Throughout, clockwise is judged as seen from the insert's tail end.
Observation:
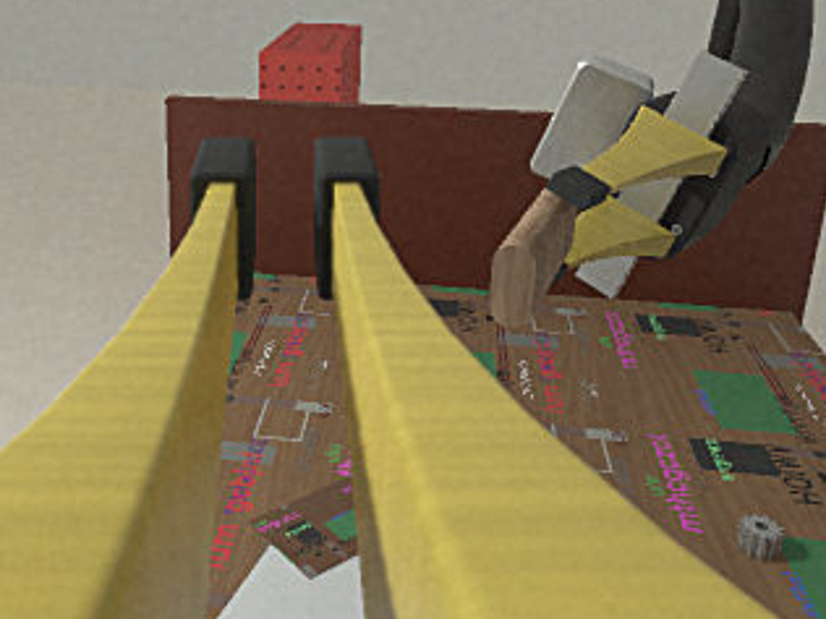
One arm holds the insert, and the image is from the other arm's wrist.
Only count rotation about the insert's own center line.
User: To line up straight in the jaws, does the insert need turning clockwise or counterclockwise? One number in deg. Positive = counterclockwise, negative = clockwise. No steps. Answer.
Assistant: 20
